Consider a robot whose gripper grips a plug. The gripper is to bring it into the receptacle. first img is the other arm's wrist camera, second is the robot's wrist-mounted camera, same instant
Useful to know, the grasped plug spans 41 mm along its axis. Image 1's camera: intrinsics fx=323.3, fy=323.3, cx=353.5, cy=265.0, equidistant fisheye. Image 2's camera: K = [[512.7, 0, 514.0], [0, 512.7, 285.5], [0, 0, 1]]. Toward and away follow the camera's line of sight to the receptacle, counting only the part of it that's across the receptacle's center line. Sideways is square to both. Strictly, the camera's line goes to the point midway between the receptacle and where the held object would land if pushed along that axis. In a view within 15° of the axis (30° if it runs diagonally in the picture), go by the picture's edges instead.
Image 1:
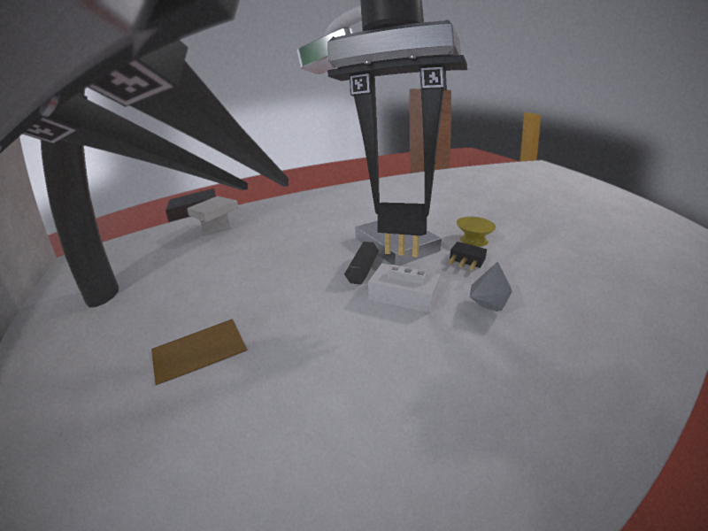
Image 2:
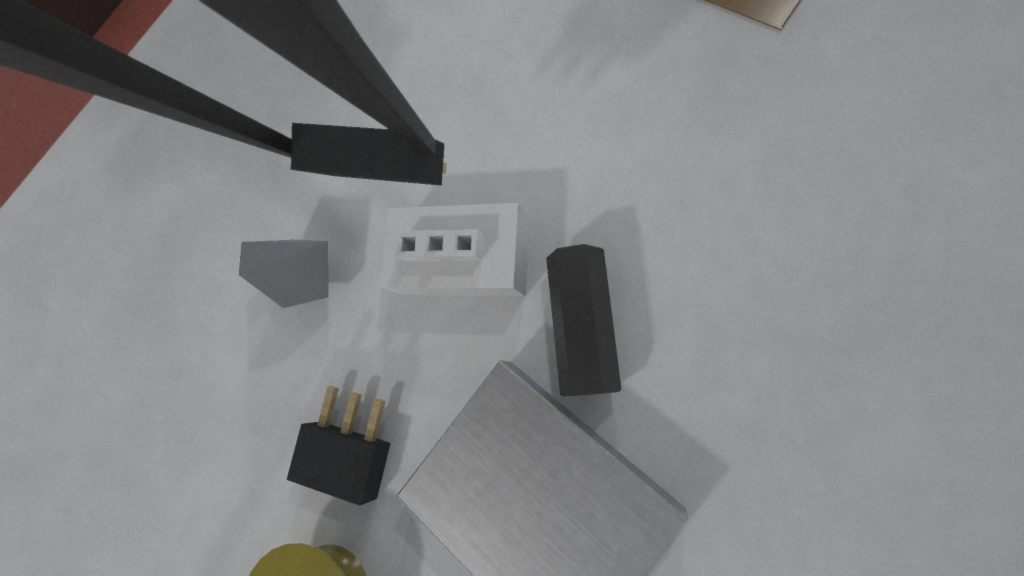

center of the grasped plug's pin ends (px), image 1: [401, 255]
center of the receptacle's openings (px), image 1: [407, 270]
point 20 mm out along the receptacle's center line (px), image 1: [408, 250]
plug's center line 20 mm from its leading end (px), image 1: [401, 230]
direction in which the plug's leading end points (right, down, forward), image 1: [0.00, 0.98, 0.21]
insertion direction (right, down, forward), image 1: [0.05, 0.86, 0.51]
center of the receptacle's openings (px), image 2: [435, 242]
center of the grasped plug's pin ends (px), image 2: [409, 165]
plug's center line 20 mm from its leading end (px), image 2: [384, 159]
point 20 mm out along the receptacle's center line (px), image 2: [412, 228]
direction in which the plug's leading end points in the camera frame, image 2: [0.18, -0.13, 0.97]
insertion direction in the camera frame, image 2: [0.27, 0.18, 0.95]
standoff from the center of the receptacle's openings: 26.5 mm
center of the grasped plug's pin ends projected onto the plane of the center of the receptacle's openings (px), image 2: [439, 192]
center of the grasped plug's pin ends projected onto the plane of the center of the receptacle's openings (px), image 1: [400, 282]
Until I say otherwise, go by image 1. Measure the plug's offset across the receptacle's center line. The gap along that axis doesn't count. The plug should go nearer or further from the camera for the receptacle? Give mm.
Further, 20.2 mm.
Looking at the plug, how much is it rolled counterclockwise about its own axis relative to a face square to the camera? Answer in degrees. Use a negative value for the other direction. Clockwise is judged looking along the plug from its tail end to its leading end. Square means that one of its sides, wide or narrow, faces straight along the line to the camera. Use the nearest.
-23
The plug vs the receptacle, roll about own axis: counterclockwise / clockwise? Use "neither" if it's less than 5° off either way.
clockwise
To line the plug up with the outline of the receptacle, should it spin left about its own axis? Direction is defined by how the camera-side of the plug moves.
no
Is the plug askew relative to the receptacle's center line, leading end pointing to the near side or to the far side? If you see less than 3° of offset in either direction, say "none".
near side
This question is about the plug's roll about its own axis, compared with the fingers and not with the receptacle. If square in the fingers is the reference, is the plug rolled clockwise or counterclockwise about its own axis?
clockwise
